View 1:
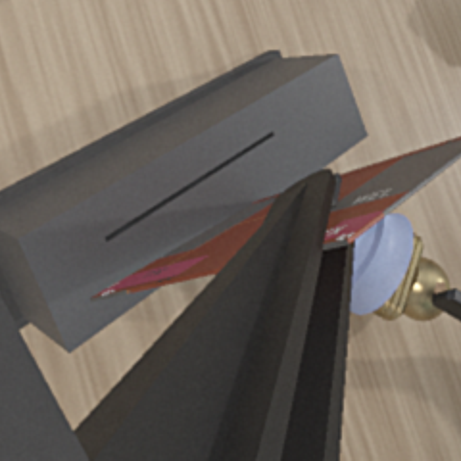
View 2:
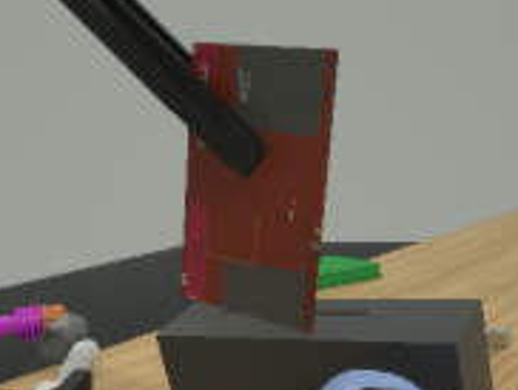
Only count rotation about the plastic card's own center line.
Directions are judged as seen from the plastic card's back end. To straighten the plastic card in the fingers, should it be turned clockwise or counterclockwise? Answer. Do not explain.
counterclockwise

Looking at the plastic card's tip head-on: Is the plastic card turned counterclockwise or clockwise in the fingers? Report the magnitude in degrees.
counterclockwise, 8 degrees
